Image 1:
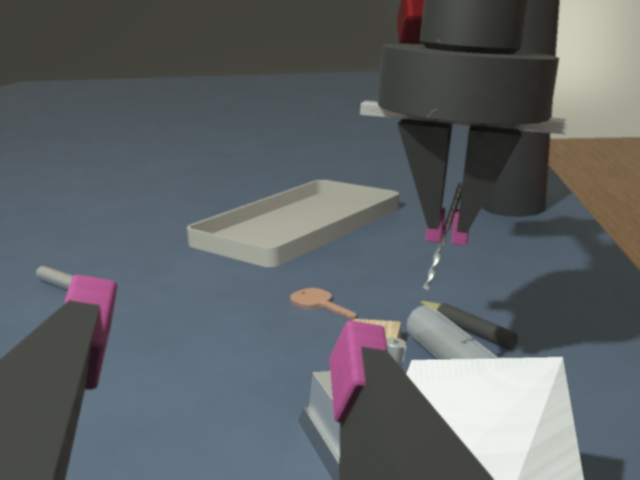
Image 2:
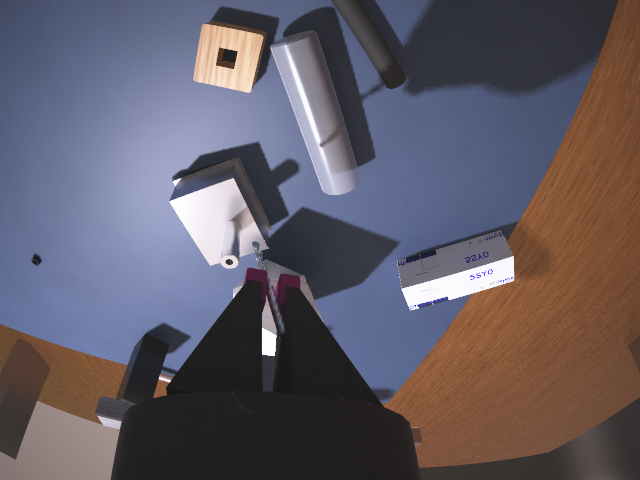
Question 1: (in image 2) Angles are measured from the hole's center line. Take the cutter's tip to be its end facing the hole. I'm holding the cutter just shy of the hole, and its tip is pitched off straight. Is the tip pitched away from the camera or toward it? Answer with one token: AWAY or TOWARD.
AWAY

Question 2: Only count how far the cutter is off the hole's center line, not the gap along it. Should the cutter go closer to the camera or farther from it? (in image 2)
Farther

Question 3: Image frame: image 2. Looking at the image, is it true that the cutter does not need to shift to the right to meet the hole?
Yes

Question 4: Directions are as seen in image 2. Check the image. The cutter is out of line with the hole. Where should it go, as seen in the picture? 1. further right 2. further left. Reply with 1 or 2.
2

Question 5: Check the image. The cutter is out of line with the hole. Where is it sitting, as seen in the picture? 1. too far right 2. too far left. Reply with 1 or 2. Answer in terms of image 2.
1

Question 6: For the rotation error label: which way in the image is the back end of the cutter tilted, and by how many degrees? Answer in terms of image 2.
Right, 10°

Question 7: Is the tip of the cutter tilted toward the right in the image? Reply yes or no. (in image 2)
no

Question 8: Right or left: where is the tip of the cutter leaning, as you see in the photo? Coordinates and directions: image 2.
left
